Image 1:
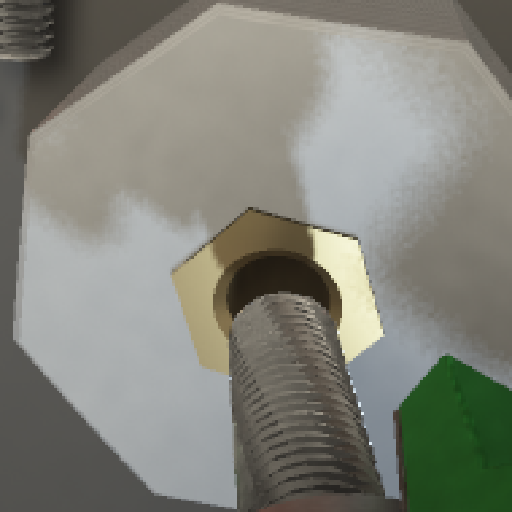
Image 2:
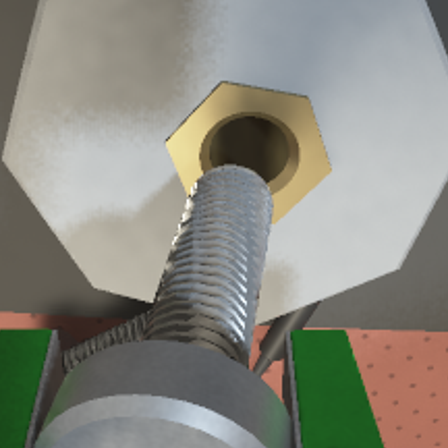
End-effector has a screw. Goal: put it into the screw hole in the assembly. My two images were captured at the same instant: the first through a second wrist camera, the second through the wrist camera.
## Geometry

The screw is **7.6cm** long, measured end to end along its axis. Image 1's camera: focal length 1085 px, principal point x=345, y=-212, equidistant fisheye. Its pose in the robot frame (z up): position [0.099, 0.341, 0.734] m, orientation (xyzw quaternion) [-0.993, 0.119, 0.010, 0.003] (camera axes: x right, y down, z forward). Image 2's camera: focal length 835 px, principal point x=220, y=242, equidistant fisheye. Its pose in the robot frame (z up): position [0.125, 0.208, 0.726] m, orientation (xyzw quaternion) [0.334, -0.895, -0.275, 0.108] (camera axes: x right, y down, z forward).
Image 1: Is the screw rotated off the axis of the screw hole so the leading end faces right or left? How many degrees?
7.6 degrees left

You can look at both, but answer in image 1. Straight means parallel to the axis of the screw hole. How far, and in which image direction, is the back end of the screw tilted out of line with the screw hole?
7.6° to the right

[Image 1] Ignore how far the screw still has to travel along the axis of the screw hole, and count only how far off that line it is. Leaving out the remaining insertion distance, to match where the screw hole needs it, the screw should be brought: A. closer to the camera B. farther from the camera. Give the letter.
B

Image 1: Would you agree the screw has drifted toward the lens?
Yes

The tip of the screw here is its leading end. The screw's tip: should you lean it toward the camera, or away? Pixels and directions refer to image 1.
toward

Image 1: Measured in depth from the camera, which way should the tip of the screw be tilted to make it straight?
Toward the camera

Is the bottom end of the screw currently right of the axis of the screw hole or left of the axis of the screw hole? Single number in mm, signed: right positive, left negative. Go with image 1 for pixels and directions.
2

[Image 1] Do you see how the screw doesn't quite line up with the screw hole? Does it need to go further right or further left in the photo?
It needs to go further left.
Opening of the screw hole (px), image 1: x=277, y=306
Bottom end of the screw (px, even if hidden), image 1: x=282, y=339
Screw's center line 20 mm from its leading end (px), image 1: x=293, y=403
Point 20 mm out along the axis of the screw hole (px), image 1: x=266, y=368
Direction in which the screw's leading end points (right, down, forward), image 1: [-0.12, 0.07, 0.99]
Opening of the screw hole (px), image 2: x=249, y=157
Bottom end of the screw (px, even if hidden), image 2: x=232, y=201
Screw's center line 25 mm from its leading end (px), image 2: x=214, y=270
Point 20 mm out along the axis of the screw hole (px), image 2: x=254, y=208
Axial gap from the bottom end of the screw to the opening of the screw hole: 17 mm
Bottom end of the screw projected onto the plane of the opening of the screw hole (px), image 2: x=230, y=157
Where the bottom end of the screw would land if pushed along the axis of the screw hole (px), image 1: x=290, y=288
